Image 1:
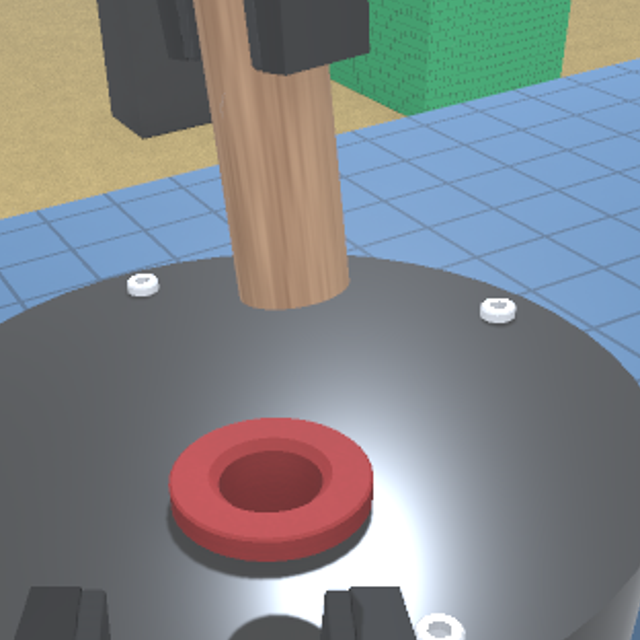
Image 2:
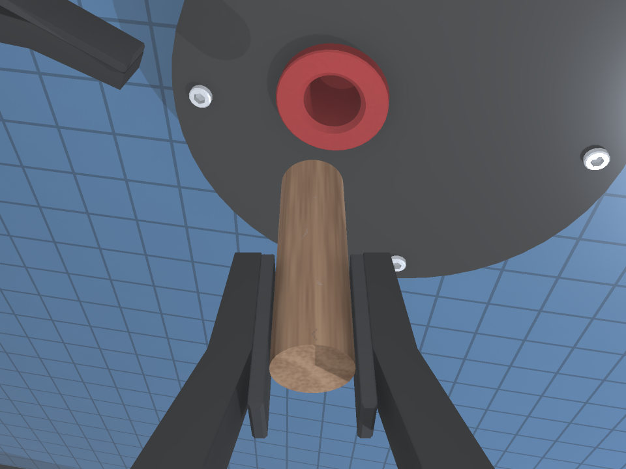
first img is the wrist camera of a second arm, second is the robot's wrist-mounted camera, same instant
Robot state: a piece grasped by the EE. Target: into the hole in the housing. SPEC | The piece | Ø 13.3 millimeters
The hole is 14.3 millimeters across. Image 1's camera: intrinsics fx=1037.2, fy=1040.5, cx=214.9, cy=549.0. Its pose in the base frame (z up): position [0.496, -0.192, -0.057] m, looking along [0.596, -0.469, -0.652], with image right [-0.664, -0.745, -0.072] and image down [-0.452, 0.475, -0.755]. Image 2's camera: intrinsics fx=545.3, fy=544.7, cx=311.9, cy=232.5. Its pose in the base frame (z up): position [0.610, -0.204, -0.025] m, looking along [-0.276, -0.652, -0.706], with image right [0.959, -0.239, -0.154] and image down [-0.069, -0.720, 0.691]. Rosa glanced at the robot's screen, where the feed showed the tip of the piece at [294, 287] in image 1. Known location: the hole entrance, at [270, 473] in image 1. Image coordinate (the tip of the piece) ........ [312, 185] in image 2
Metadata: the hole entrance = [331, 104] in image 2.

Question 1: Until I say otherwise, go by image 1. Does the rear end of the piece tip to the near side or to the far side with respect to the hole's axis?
Far side

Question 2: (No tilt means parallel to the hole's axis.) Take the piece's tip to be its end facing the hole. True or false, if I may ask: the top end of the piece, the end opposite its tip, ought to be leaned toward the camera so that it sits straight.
True

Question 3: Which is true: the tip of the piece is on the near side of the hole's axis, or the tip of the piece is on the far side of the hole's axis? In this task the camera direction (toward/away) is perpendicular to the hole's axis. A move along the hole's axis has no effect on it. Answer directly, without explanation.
Far side

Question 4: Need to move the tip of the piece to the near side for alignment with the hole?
Yes

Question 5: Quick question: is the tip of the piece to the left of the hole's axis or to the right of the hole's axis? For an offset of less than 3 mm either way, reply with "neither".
Right

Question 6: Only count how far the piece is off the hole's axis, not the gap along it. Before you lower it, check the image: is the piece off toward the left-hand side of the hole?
No
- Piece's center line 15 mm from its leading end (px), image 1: [278, 159]
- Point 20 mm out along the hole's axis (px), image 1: [264, 343]
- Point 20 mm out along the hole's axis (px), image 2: [319, 152]
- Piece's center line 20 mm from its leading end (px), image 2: [312, 250]
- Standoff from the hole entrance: 26.4 mm
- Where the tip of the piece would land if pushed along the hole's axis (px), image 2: [328, 118]
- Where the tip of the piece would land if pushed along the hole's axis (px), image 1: [298, 465]

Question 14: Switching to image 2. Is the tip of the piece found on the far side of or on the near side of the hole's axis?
Far side

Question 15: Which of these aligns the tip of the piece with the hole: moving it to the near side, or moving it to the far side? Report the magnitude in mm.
4.2 mm to the near side
